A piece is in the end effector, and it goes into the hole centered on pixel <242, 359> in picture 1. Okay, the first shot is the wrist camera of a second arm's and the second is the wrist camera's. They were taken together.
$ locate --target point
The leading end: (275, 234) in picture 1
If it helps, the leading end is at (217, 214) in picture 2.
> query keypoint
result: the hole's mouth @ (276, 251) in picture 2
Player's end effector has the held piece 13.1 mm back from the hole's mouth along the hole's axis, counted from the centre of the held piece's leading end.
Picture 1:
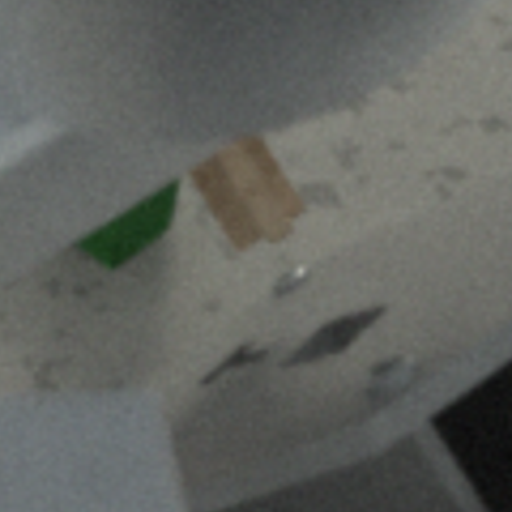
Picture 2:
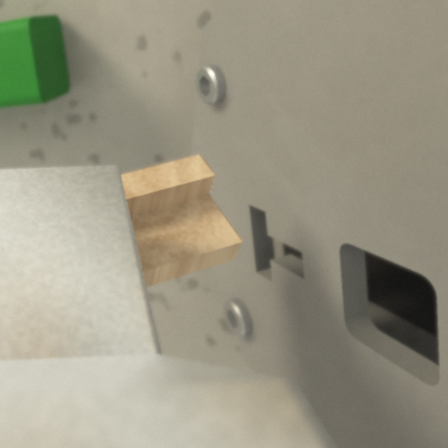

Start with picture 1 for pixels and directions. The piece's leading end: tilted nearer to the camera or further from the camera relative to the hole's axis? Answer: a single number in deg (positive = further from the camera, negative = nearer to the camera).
2.0
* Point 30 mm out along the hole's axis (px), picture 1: (133, 190)
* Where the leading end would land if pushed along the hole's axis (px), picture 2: (305, 191)
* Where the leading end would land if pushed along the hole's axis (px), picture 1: (323, 308)
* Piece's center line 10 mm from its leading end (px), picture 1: (240, 176)
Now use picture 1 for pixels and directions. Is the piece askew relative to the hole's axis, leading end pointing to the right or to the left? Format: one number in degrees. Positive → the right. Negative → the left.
-0.9
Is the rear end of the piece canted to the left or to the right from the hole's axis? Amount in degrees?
0.9 degrees right
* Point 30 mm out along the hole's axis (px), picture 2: (91, 303)
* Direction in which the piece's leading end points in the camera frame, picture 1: [0.54, 0.83, 0.13]
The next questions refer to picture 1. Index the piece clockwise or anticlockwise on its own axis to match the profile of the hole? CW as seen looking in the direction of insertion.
Anticlockwise
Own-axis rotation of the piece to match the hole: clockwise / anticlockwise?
Anticlockwise
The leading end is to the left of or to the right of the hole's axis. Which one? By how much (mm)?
13.9 mm right
